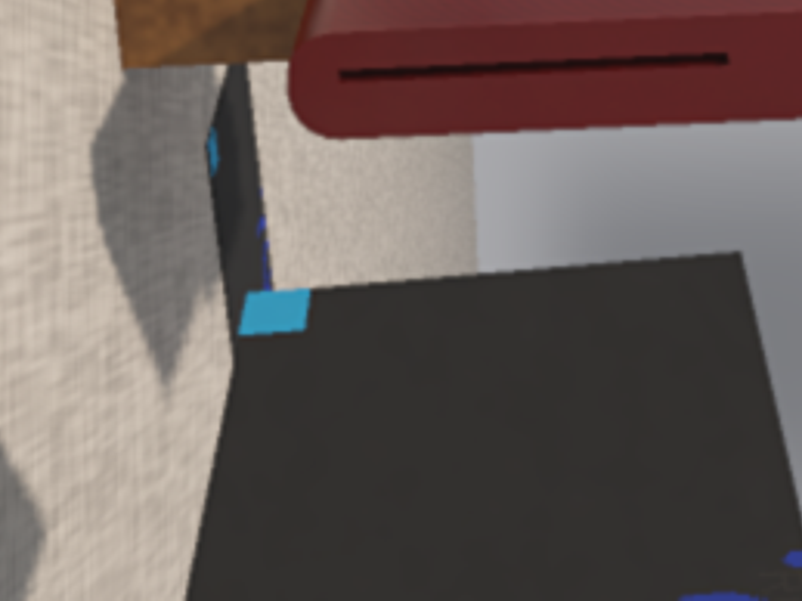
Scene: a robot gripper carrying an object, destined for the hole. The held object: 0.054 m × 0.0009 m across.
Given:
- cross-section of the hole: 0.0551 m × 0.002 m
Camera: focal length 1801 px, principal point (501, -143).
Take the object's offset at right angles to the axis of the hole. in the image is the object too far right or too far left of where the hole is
too far left
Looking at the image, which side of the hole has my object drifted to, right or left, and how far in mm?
Left, 5.3 mm
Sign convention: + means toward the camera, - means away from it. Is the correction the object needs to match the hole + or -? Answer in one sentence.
The correction is -.
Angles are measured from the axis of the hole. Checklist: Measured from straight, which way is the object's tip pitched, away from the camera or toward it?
The tip is pitched 6° toward the camera.
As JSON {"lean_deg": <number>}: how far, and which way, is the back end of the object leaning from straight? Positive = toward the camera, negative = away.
{"lean_deg": -6}
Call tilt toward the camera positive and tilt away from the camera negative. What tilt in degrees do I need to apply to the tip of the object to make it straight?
-6°
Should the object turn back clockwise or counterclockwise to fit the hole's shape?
clockwise
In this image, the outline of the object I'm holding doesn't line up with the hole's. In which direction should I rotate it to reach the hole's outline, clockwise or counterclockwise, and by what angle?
Clockwise, 3°.
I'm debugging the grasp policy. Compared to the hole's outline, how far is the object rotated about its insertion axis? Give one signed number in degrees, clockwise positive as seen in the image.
-3°
